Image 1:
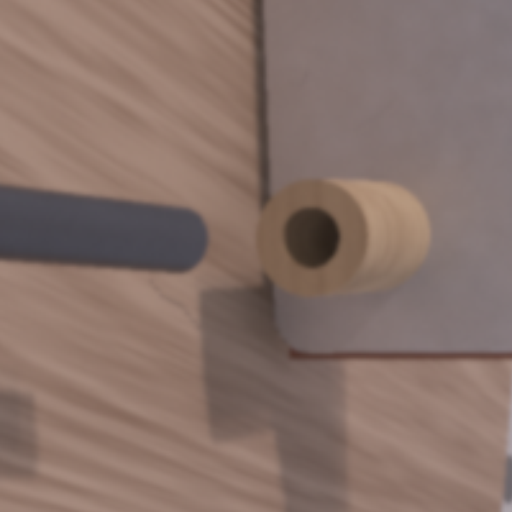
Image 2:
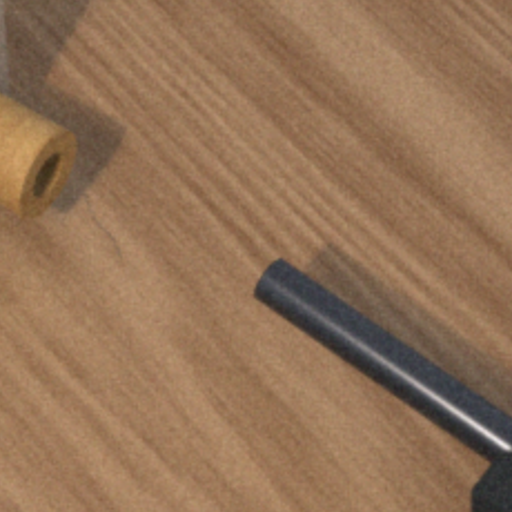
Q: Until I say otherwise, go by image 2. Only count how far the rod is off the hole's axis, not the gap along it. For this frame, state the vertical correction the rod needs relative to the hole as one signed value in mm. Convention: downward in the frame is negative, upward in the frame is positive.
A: -3 mm
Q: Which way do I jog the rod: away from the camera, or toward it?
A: away
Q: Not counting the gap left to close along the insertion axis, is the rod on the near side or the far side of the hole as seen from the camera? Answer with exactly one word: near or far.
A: near
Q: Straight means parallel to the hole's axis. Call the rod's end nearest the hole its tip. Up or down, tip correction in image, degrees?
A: Down 5.4°
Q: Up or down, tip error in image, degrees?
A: Up 5.4°
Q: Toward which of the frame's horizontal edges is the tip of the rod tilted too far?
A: Toward the top edge
